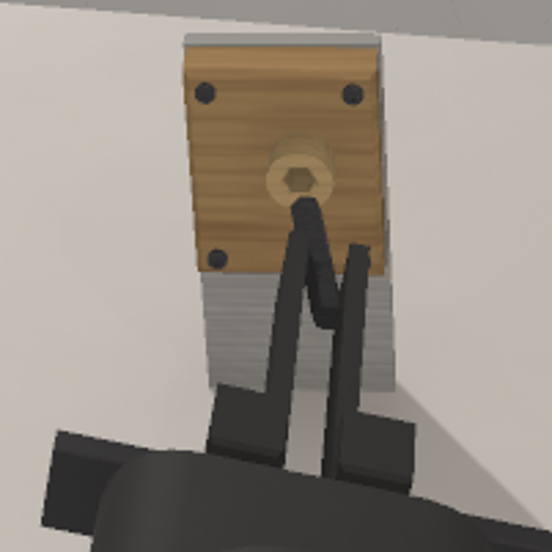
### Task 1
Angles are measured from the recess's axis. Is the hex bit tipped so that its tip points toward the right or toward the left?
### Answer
Its tip points toward the left.
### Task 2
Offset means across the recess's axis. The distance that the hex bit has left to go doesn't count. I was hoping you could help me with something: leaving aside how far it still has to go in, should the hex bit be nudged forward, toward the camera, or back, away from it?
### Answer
forward
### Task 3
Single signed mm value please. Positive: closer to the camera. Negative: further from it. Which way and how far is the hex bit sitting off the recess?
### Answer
-1.4
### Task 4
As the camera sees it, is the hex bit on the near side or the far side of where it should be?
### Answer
the far side
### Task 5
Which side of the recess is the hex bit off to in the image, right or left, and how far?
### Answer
Right, 2.1 mm
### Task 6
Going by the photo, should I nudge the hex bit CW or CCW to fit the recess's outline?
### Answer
Nudge it 12.3° CCW.
